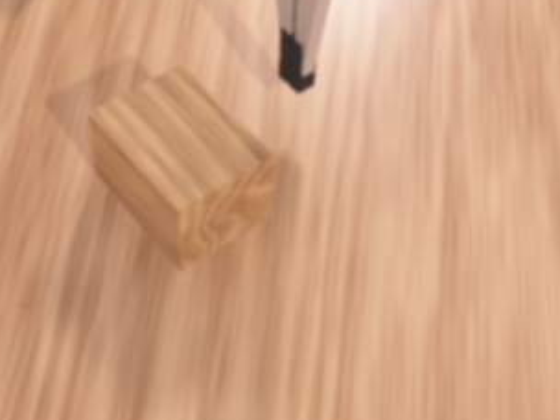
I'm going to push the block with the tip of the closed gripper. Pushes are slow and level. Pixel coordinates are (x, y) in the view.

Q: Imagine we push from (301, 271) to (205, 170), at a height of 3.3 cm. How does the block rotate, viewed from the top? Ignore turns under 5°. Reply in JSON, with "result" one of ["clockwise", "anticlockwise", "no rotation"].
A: {"result": "no rotation"}
